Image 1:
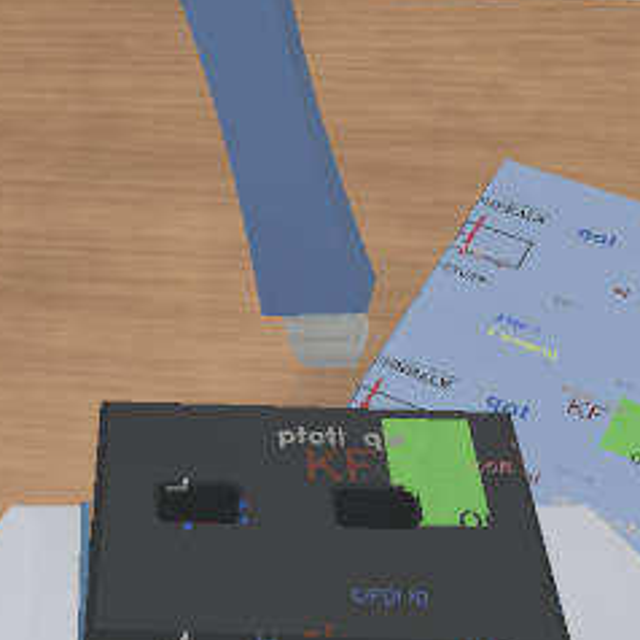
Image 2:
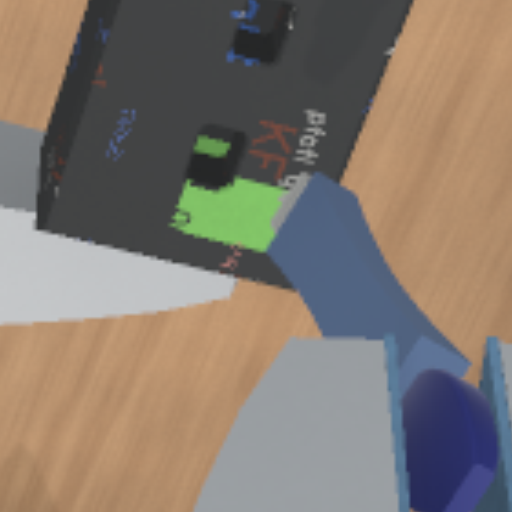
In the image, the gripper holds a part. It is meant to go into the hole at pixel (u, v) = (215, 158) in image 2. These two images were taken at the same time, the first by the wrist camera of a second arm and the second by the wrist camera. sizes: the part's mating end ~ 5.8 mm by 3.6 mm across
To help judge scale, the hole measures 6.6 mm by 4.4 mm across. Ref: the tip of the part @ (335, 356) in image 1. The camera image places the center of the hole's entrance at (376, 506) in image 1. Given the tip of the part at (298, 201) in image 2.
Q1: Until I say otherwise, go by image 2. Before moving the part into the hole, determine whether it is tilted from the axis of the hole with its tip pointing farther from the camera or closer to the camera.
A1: Farther
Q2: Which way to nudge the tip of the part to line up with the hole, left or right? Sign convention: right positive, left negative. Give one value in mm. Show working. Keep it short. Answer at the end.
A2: Tip at (298, 201), hole at (215, 158)
Gap along the axis ≈ 10.4 mm
Pushed straight in, it lands at (290, 142)
Its miss has a component of 75.7 px right
Scale that way ≈ 10.49 px/mm
Offset = 75.7 / 10.49 = 7.2 mm
So: -7.2
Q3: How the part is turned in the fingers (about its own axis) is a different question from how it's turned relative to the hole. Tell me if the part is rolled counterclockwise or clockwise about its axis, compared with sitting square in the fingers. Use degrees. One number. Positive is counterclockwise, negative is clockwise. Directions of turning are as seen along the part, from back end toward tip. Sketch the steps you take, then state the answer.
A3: Across its tip, its midline runs from (286, 221) to (310, 182)
Square in the fingers, that would run from (297, 223) to (299, 179)
So it's rolled about 30° clockwise
So: -30
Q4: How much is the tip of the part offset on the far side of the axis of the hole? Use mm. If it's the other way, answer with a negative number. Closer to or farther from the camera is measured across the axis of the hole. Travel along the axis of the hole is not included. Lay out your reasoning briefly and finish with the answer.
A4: Image 2: tip at (298, 201), hole at (215, 158)
Image 1: tip at (335, 356), hole at (376, 506)
Let g be the gap along the axis, d the offset away from image 2's camera, and s the offset to the right in image 2
s ≈ 7.2 mm
In image 2 it looks 4.5 mm out along the axis: 0.53 g + 0.85 d - 0.03 s = 4.5
In image 1 it looks -4.9 mm across the axis (right is positive): 0.82 d - 0.57 s = -4.9
Solving: g = 10.5 mm, d = -1.0 mm
So: -1.0
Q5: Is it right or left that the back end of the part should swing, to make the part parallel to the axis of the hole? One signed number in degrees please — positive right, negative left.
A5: -7
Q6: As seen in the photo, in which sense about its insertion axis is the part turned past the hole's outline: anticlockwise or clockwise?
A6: clockwise
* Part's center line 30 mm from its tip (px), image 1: (246, 33)
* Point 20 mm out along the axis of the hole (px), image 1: (403, 310)
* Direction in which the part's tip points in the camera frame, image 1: [0.29, 0.80, 0.53]
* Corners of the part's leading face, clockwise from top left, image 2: (298, 175), (322, 189), (298, 227), (274, 214)
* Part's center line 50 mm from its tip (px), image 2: (426, 421)
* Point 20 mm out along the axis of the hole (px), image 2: (225, 280)
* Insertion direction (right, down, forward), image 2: [-0.04, -0.46, 0.89]
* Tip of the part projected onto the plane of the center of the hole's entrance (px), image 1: (325, 451)
